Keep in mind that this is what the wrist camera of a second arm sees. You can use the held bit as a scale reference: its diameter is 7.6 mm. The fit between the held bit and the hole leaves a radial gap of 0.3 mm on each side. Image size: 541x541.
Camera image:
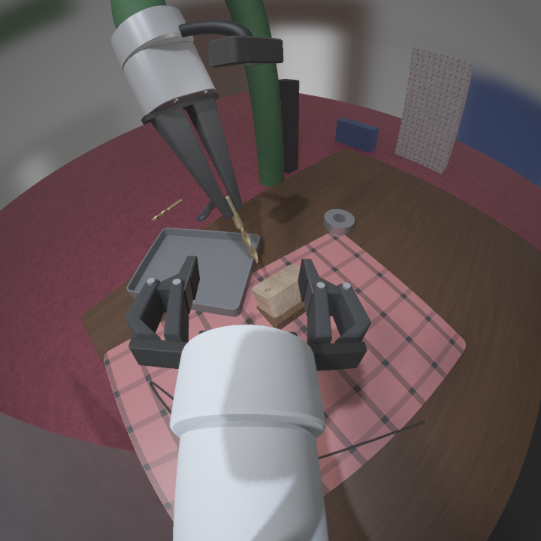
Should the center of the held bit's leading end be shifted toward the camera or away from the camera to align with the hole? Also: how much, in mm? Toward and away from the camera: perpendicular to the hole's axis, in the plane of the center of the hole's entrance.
Hard to tell from this view: somewhere between 7.0 mm toward and 4.0 mm away. I'd look again from closer, or from another side.
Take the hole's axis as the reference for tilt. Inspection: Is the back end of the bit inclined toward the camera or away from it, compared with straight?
The back end is inclined 4° toward the camera.
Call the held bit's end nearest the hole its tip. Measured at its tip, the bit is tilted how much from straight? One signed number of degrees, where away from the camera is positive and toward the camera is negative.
+4°
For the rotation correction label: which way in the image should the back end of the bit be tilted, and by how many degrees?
Right, 5°
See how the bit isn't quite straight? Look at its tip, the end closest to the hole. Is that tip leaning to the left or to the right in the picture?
Right
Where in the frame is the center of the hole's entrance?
(267, 289)
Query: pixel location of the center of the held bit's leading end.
(257, 261)
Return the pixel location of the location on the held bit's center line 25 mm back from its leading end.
(248, 242)
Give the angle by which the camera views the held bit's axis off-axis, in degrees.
65
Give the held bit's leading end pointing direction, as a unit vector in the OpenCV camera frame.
[0.38, 0.79, 0.48]
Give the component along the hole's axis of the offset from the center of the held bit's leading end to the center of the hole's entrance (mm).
37.9
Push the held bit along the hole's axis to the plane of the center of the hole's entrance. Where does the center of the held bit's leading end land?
(268, 289)
